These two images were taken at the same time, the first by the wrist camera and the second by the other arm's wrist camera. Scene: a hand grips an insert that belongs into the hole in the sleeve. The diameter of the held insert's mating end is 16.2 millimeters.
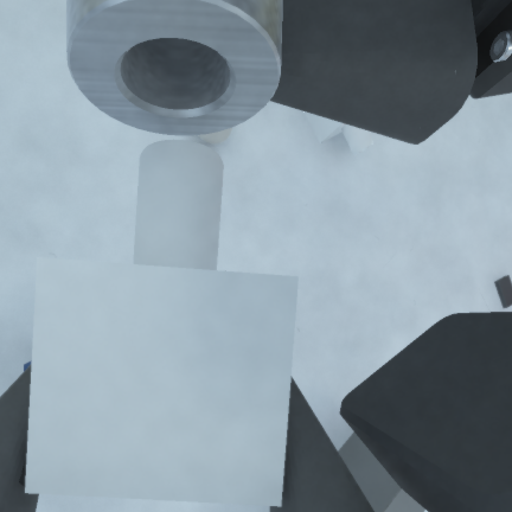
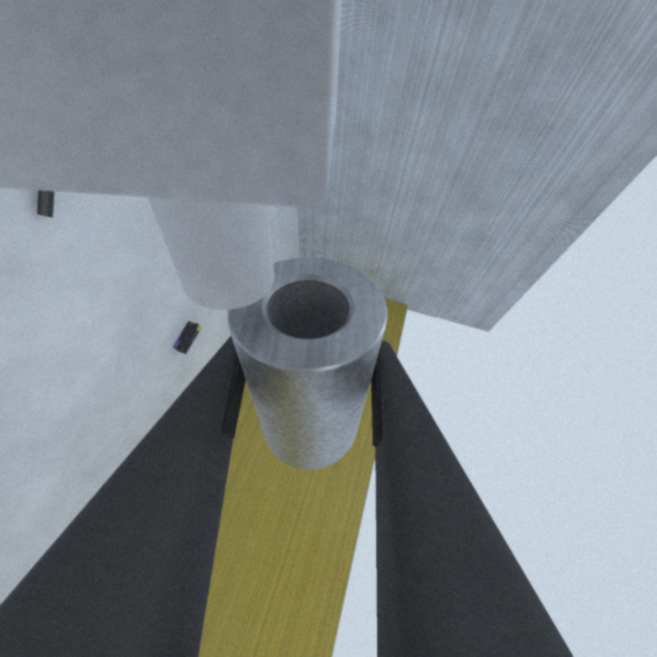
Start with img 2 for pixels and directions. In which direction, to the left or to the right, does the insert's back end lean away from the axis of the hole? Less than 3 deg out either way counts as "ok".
ok
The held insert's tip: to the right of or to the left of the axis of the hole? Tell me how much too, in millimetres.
left, 14.0 mm
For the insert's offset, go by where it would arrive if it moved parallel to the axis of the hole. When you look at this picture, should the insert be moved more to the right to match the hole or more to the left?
right
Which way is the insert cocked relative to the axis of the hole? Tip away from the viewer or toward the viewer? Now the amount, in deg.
toward, 3 deg
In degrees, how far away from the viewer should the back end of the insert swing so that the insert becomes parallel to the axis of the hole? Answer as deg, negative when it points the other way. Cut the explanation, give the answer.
-3
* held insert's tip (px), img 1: [182, 160]
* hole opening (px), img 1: [175, 84]
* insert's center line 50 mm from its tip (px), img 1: [165, 417]
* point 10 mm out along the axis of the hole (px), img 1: [174, 150]
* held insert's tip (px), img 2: [230, 281]
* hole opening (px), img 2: [308, 303]
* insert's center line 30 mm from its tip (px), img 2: [180, 68]
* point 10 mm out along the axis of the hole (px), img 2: [307, 262]
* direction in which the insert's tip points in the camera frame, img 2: [-0.05, 0.69, 0.72]
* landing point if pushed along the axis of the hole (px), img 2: [236, 302]
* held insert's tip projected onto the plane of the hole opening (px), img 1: [182, 132]
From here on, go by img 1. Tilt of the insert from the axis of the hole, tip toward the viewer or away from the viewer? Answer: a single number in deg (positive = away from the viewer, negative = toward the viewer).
0
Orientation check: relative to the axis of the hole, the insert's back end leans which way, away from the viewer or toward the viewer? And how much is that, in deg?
0 deg
